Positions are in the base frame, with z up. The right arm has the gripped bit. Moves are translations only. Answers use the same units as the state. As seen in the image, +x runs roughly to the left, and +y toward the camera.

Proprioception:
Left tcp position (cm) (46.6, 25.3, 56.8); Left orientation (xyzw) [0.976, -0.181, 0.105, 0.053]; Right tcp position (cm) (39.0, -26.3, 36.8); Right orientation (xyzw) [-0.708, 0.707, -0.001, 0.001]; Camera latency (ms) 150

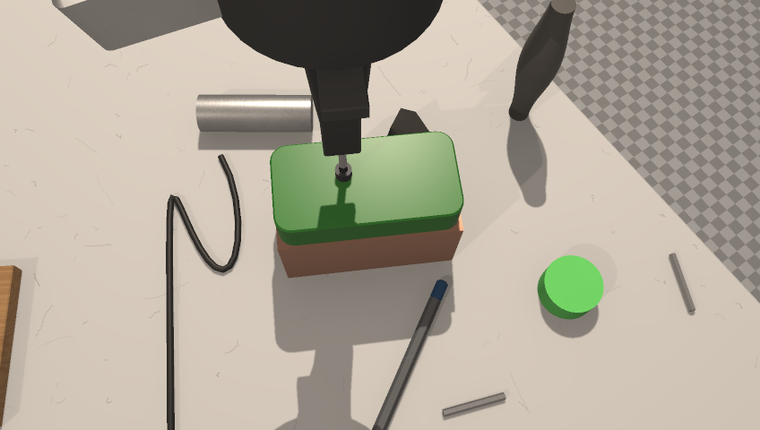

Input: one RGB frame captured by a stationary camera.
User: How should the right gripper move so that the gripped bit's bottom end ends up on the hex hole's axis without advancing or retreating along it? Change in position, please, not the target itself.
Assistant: (0.0, 0.0, 0.0)
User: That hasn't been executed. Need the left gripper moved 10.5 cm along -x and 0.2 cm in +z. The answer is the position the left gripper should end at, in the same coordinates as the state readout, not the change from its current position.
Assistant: (36.1, 25.3, 57.0)
